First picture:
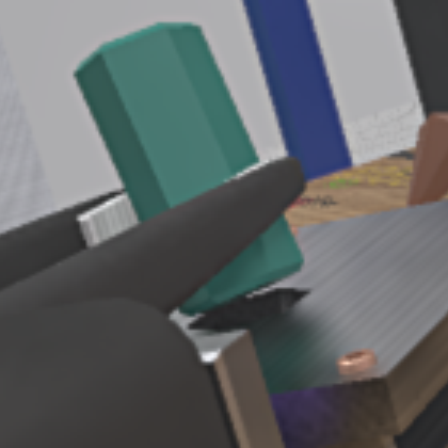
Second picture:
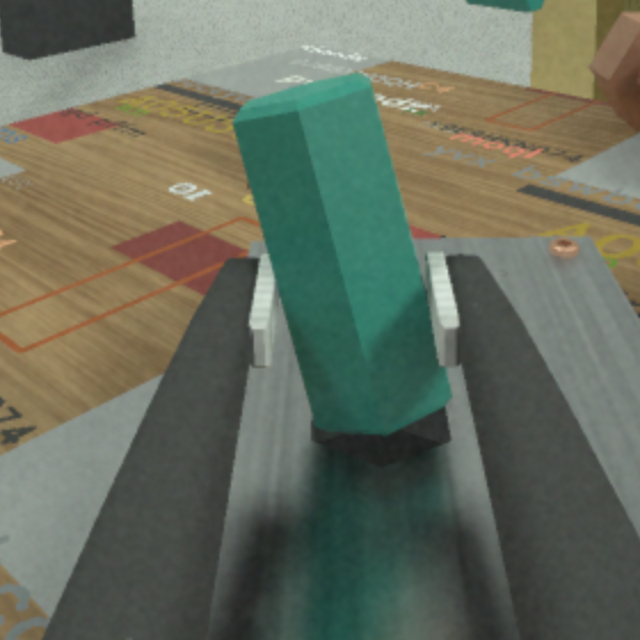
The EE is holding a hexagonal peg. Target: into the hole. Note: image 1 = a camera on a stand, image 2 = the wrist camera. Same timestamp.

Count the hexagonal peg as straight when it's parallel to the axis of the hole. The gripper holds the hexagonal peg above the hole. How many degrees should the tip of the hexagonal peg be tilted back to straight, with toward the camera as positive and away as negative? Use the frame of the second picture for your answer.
-9°

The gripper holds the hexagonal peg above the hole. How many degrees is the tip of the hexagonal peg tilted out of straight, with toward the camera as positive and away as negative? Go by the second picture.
+9°

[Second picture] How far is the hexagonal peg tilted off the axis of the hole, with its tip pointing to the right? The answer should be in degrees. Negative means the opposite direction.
14

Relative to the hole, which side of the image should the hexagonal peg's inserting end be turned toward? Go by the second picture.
Left

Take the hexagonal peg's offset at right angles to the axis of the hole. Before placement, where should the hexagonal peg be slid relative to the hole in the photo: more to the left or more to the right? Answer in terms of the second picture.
It should be slid more to the left.

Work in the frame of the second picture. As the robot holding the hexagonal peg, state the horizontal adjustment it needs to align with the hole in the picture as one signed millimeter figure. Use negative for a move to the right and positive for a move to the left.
+1 mm
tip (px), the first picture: (246, 294)
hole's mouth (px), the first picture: (249, 308)
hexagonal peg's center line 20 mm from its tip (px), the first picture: (187, 163)
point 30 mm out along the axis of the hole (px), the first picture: (187, 103)
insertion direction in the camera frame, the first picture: [0.22, 0.95, 0.23]
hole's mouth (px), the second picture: (379, 416)
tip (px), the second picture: (385, 403)
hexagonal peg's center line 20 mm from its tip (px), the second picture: (341, 242)
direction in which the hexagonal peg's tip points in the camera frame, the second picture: [0.26, 0.96, 0.07]
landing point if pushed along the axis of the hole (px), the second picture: (385, 421)
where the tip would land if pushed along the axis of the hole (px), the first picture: (251, 309)
